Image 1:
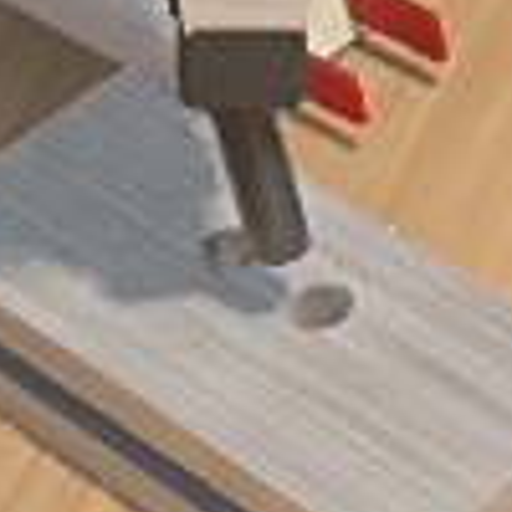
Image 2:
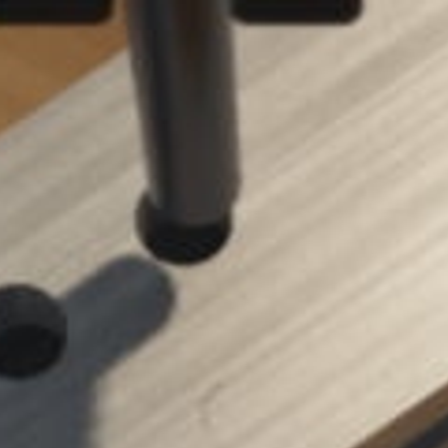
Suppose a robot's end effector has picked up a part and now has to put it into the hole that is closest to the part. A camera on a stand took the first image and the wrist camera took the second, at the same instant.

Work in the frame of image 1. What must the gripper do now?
Move the part 2.1 mm right and 1.0 mm away from the camera. Then guide it straight in.
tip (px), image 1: (281, 249)
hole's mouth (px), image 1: (320, 306)
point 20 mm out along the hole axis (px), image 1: (277, 156)
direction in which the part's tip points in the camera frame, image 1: [0.08, 0.66, 0.75]
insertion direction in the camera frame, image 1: [0.08, 0.66, 0.75]
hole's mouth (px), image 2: (184, 218)
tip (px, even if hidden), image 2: (195, 185)
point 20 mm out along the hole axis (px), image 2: (168, 73)
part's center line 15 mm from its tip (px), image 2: (183, 69)
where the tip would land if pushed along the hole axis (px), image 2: (201, 246)
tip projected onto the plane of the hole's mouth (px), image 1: (301, 318)
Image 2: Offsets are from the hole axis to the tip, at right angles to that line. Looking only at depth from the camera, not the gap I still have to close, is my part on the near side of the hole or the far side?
It's on the near side.
